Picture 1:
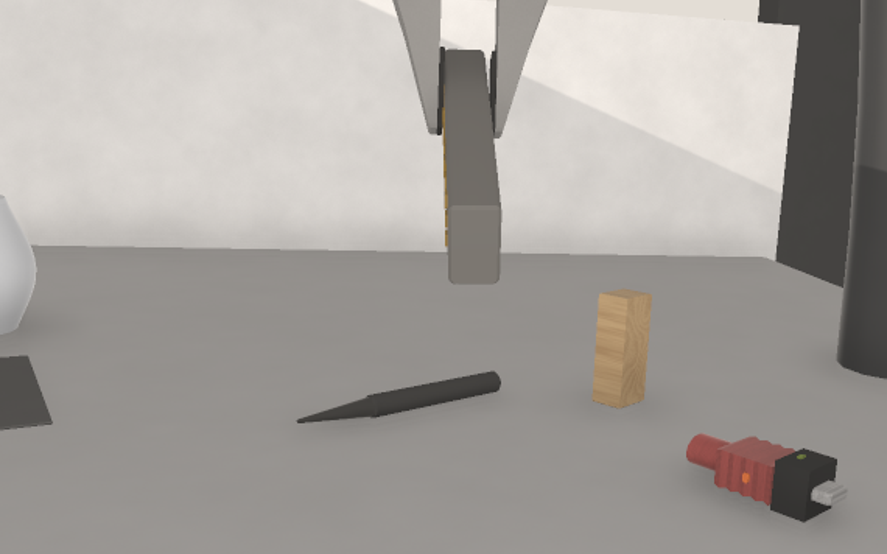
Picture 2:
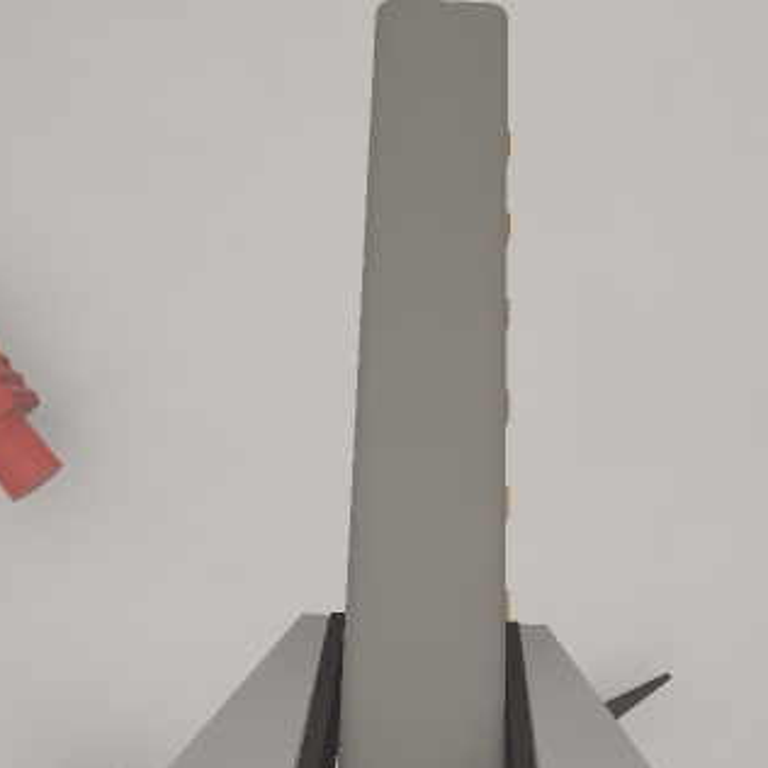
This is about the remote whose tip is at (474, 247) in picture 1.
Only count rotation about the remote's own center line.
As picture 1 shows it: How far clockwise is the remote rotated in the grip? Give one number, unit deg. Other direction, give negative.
-3
